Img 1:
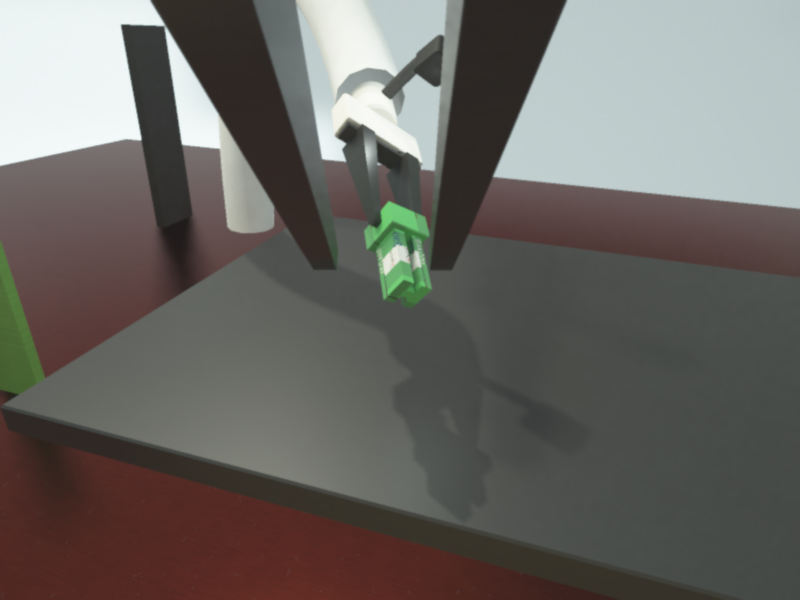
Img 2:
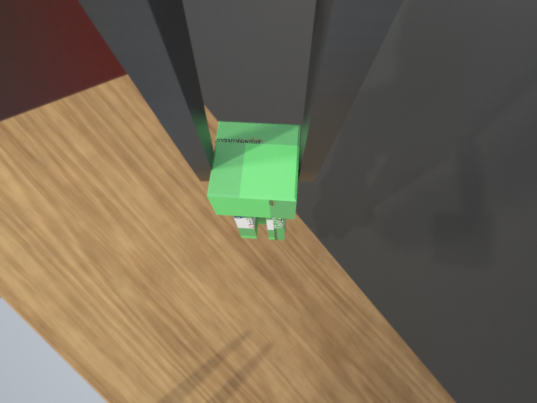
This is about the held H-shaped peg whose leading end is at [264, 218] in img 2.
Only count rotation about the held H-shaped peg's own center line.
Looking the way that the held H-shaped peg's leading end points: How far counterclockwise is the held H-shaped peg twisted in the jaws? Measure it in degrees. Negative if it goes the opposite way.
-4
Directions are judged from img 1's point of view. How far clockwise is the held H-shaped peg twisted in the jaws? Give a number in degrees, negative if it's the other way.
-4
